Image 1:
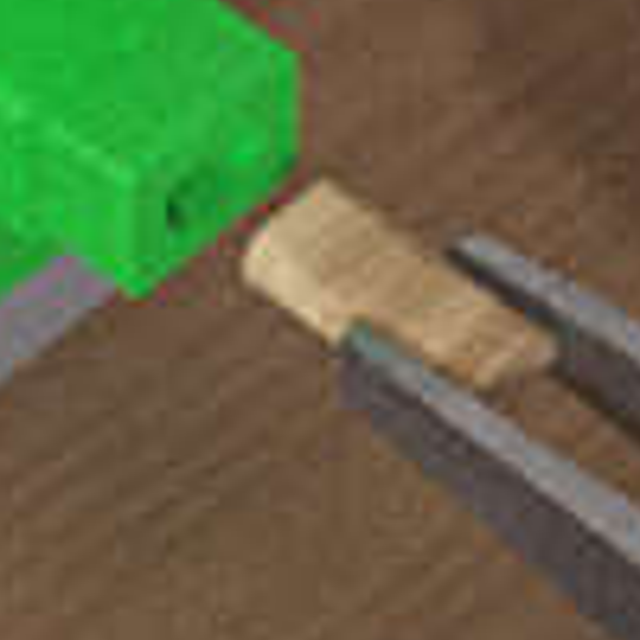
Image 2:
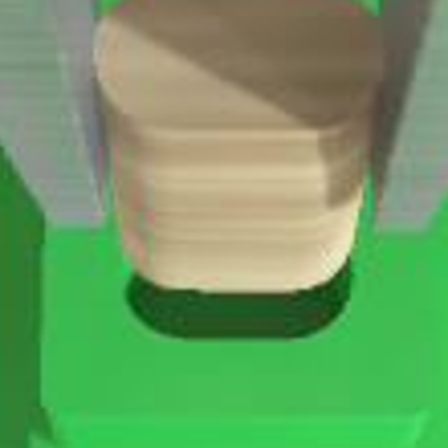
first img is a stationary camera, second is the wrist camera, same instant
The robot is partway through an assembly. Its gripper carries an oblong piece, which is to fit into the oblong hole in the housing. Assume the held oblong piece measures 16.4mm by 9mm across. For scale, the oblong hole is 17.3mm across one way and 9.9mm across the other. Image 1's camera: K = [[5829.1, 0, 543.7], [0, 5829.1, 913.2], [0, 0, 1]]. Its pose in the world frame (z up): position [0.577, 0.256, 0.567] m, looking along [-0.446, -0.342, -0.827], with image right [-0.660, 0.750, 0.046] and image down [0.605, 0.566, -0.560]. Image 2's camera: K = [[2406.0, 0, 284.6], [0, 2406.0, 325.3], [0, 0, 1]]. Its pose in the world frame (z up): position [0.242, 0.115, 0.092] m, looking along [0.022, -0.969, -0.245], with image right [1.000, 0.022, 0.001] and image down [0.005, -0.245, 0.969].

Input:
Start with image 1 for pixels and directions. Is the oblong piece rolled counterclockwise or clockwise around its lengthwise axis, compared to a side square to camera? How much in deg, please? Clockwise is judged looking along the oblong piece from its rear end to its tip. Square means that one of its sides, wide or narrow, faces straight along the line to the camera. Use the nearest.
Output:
Clockwise, 32.5 degrees

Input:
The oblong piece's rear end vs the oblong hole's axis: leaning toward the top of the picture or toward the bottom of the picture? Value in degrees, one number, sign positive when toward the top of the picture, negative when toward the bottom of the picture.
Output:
-0.2

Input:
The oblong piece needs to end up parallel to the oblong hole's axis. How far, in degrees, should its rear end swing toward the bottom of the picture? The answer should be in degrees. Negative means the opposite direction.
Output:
-0.2

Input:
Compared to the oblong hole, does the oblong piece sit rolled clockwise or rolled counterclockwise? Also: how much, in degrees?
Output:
0.0 degrees

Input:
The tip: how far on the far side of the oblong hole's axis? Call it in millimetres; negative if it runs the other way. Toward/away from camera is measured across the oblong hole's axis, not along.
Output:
0

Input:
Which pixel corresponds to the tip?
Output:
(290, 230)

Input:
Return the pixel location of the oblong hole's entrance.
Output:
(215, 176)

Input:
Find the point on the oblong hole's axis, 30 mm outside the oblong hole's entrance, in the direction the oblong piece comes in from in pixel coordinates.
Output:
(404, 311)

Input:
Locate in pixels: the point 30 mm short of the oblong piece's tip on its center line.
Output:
(480, 367)

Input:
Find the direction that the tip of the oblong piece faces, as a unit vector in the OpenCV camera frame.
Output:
[-0.75, -0.57, 0.34]

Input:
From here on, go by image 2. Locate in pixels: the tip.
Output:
(236, 227)

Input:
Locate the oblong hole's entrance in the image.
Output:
(237, 274)

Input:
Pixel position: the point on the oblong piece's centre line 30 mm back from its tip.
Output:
(239, 79)

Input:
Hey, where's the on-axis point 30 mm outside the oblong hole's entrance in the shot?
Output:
(238, 146)

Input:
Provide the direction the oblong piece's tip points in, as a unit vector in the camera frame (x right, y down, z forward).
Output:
[-0.03, 0.25, 0.97]

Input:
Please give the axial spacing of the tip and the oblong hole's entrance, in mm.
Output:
12 mm

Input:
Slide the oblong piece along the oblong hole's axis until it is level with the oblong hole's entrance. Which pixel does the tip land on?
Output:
(236, 273)

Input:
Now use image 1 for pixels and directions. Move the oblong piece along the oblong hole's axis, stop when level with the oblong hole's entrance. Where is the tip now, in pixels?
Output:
(215, 176)
